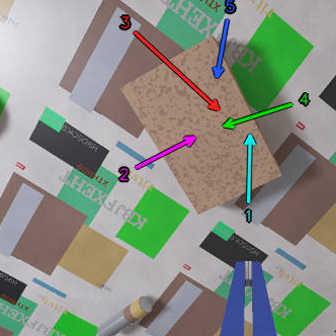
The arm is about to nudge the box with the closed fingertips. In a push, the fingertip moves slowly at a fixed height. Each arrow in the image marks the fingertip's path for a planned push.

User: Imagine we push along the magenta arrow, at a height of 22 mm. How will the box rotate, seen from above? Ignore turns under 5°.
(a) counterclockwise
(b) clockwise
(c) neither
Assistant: c
